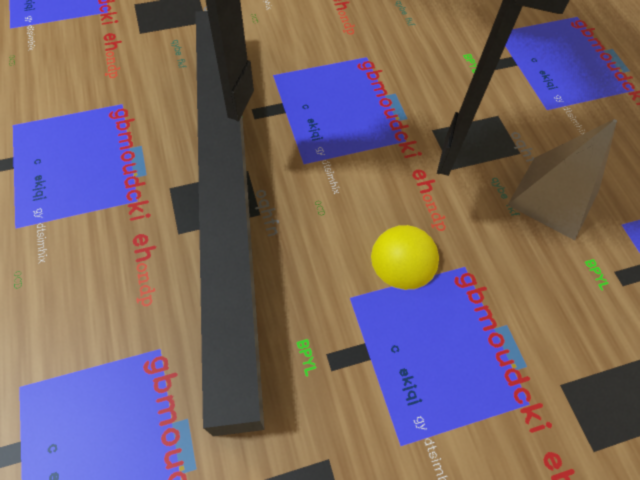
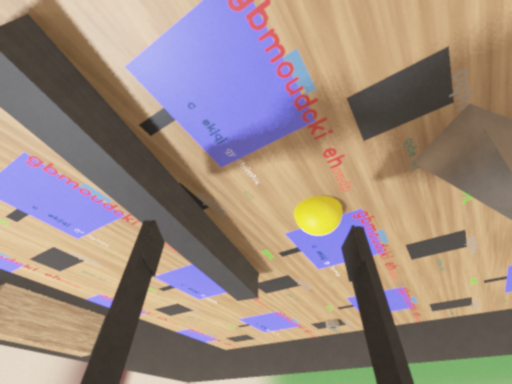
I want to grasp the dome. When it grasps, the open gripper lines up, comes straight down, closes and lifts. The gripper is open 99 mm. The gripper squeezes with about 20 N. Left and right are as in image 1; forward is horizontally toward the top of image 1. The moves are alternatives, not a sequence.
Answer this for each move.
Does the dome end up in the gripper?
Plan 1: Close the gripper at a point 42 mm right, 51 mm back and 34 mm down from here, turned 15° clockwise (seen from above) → No.
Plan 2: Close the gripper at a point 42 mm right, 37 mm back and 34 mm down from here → No.
